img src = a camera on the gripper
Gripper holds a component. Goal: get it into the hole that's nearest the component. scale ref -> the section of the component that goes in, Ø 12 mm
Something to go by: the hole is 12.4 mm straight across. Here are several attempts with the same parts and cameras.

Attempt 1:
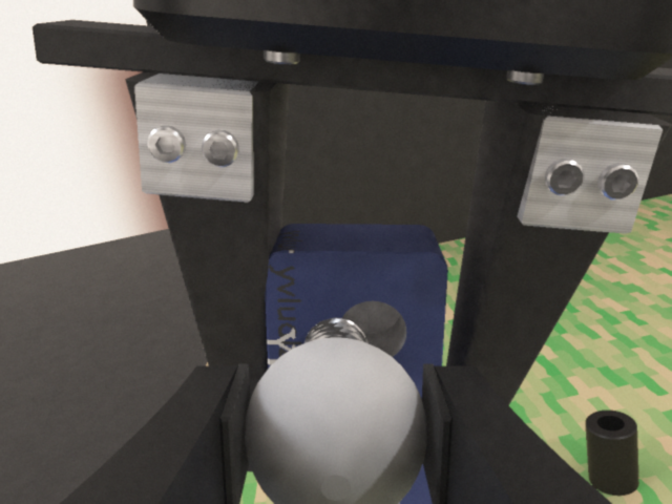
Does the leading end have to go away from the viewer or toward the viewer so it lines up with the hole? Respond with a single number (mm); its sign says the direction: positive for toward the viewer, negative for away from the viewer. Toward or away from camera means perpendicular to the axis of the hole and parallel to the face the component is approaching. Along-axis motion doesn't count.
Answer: 2.7
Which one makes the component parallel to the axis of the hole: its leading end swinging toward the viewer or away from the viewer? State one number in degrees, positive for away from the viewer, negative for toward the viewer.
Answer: -3
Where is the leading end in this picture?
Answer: (335, 346)
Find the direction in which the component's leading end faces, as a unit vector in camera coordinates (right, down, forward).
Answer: [0.00, -0.27, 0.96]

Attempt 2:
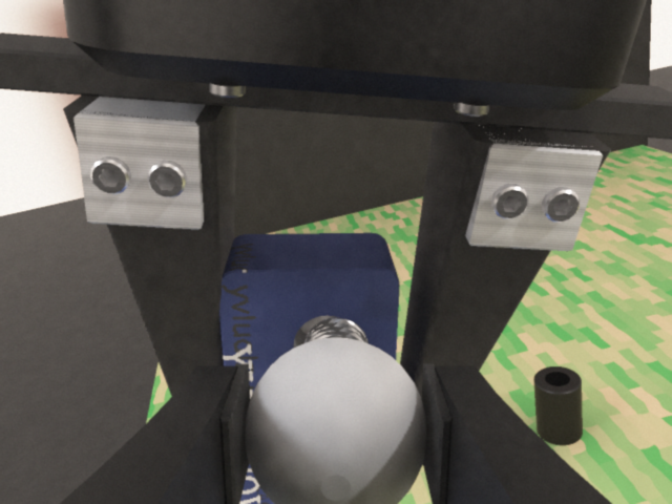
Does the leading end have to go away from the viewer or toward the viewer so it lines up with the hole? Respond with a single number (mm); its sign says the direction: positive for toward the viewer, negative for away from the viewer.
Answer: -0.5
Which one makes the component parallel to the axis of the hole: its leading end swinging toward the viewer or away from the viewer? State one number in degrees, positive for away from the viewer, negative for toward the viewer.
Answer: -7
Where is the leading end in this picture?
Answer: (335, 346)
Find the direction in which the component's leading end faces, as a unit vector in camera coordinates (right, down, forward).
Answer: [0.00, -0.27, 0.96]

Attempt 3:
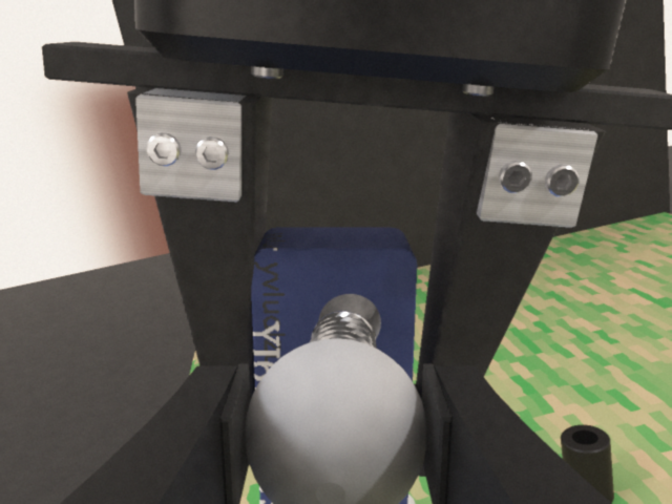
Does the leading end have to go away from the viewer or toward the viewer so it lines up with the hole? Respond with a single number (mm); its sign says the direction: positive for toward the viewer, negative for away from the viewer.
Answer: -1.1
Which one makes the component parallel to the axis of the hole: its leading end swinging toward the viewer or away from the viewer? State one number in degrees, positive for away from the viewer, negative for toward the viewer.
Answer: 4
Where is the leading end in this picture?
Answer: (343, 338)
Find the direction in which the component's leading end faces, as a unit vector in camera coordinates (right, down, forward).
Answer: [0.05, -0.33, 0.94]

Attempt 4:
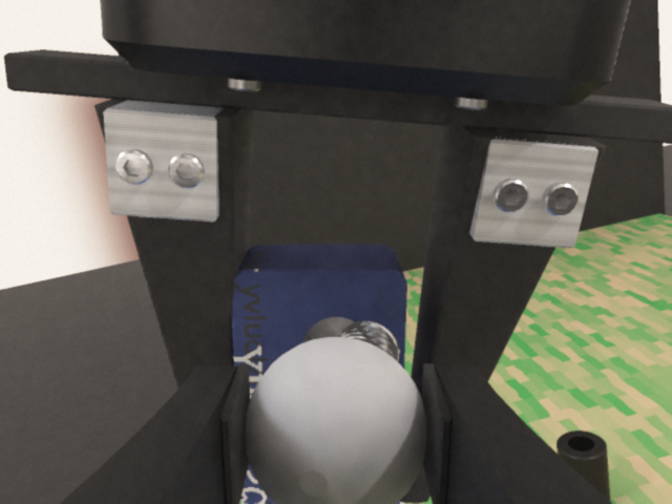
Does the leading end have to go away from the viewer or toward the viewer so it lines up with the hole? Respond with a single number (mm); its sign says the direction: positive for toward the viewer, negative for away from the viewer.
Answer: -0.6
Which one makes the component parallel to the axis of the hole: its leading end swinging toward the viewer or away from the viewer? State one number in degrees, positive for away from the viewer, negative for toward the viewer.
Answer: -2
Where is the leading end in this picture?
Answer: (367, 350)
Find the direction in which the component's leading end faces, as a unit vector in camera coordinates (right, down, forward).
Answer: [0.21, -0.24, 0.95]

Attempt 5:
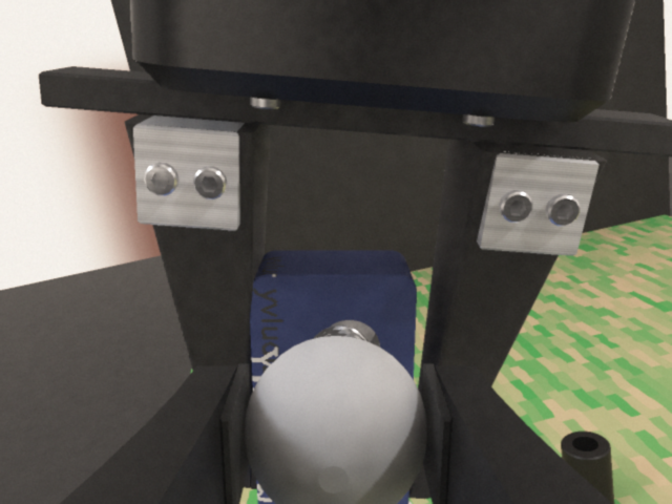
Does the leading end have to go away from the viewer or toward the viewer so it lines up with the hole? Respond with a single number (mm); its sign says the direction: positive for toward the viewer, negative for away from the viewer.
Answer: -2.7
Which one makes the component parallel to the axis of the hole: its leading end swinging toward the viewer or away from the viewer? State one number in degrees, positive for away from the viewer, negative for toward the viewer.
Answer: -4
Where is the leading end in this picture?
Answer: (339, 354)
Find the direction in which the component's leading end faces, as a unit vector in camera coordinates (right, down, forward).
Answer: [0.02, -0.20, 0.98]

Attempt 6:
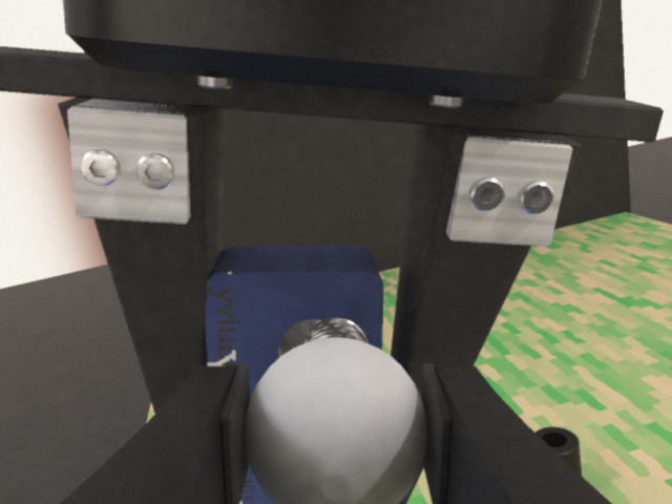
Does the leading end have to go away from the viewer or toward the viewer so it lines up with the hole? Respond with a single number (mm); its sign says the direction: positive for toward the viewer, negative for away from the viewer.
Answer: -0.9
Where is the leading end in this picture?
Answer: (335, 346)
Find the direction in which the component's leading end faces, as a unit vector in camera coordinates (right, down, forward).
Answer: [0.00, -0.27, 0.96]

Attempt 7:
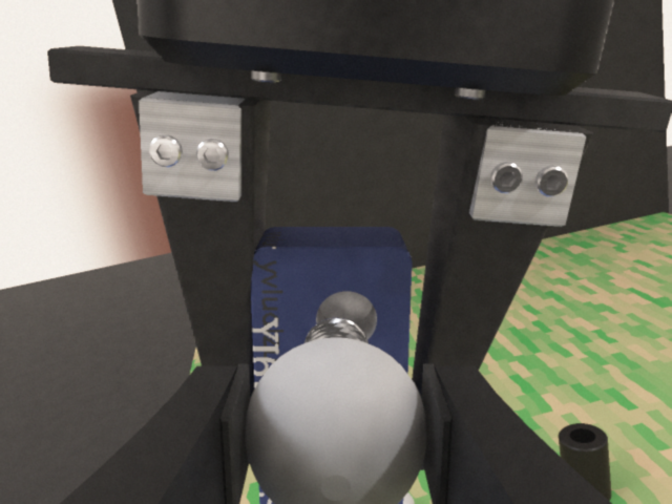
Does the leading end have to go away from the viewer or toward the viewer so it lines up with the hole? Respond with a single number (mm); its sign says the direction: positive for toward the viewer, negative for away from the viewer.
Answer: -0.2
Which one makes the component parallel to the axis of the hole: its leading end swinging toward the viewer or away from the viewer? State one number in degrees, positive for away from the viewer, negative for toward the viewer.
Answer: 0
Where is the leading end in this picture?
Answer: (336, 346)
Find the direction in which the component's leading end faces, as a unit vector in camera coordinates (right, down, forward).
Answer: [0.00, -0.27, 0.96]

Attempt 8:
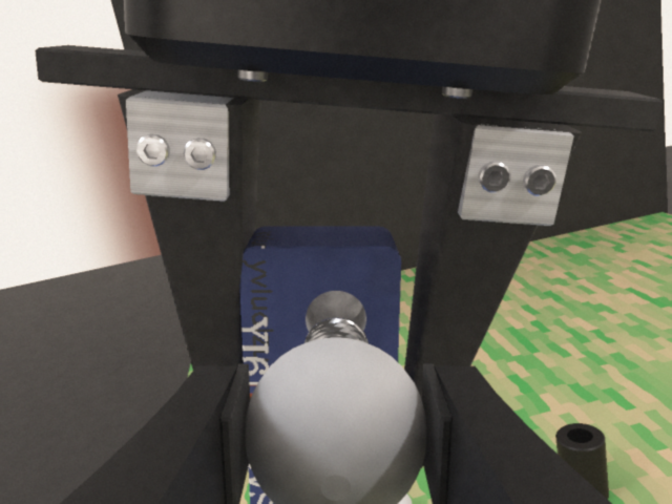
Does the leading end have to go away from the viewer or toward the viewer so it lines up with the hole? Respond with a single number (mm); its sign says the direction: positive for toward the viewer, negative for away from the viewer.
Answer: 0.0
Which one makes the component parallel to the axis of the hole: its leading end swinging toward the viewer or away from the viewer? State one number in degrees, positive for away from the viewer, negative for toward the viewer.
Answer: 0
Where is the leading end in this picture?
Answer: (335, 346)
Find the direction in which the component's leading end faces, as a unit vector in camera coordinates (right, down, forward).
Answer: [0.00, -0.27, 0.96]
